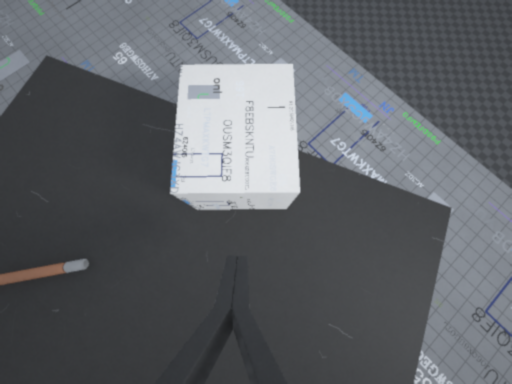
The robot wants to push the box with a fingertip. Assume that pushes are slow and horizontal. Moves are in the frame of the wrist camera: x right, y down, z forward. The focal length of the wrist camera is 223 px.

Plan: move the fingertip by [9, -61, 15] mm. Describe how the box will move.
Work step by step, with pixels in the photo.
The push goes from [237, 268] to [255, 159].
In the photo, it goes mostly up.
The center of mass is at [239, 145]. Projected to the push's height, it's at [236, 128].
The push's line passes right of the center of mass.
Pushing up, right of the center of mass, turns it counterclockwise.
Answer: It slides, and turns counterclockwise by about 5° (seen from above).
